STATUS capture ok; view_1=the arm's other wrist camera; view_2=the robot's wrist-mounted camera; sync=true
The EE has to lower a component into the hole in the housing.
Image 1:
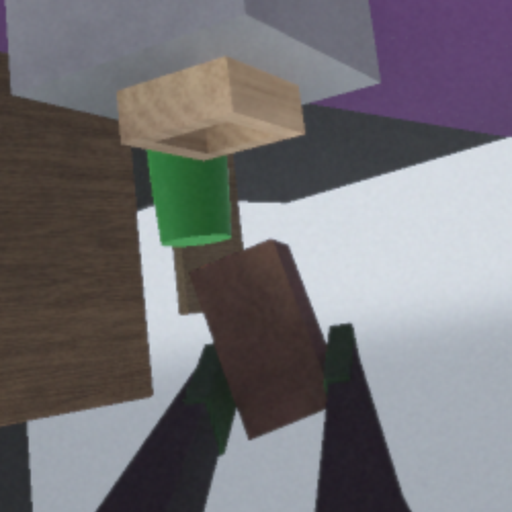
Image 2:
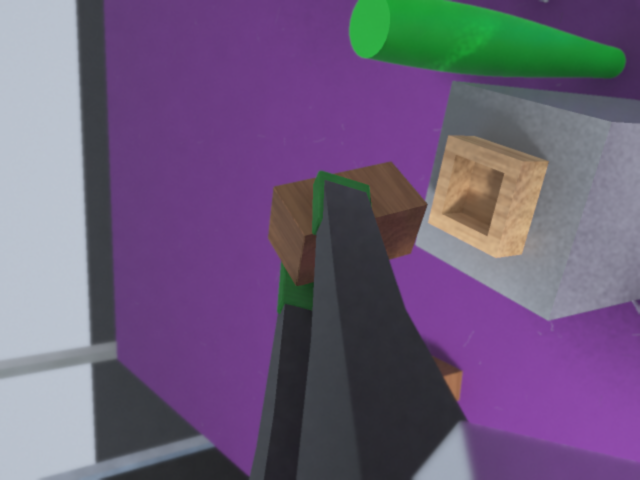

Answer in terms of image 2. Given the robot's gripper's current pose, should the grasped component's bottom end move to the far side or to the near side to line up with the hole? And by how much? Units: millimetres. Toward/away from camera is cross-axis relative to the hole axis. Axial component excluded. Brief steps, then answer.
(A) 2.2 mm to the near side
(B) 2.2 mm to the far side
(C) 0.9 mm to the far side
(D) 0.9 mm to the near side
Image 2: tip at [401, 207], hole at [471, 194]
Image 1: tip at [240, 257], hole at [216, 138]
Let g be the gap along the axis, d the offset away from image 2's camera, and s the offset downward in image 2
s ≈ 2.8 mm
In image 2 it looks 19.8 mm out along the axis: 0.67 g + 0.75 d - 0.01 s = 19.8
In image 1 it looks 27.3 mm out along the axis: 0.97 g + 0.14 d - 0.21 s = 27.3
Solving: g = 28.6 mm, d = 0.9 mm
Answer: D
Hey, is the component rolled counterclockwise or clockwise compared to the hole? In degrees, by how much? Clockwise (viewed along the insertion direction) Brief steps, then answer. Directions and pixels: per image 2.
Across its tip, its midline runs from [385, 186] to [419, 229]
Matched to the hole, that would run from [383, 196] to [421, 219]
So it's rolled about 20° clockwise
Answer: clockwise, 20°
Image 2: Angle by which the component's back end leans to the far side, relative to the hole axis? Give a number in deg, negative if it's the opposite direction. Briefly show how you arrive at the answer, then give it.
If it were straight, the component would be seen about 48° from end-on
It's seen about 58° from end-on
Its back end leans 58 - 48 = 10° to the far side, so its tip points to the near side
Answer: 10
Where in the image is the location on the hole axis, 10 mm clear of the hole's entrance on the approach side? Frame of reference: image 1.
[221, 180]
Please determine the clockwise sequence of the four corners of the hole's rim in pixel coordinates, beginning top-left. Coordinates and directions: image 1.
[153, 142], [227, 121], [276, 135], [208, 153]
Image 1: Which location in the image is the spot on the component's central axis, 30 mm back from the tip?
[287, 383]
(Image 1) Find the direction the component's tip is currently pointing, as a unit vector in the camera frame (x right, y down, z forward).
[-0.37, -0.91, 0.17]
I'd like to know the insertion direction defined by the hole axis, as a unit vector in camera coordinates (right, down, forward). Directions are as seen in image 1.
[-0.14, -0.97, 0.18]
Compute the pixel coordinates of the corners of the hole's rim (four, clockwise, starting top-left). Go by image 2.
[455, 154], [504, 173], [487, 236], [441, 213]
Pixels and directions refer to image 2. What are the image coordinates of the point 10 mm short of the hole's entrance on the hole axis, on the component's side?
[449, 195]
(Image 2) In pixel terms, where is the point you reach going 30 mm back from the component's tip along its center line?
[310, 230]
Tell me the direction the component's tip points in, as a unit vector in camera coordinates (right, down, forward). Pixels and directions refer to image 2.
[0.89, -0.23, 0.40]
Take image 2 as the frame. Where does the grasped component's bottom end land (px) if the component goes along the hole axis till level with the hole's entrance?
[469, 203]
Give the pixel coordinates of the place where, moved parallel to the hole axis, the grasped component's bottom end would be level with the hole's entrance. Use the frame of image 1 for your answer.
[227, 135]
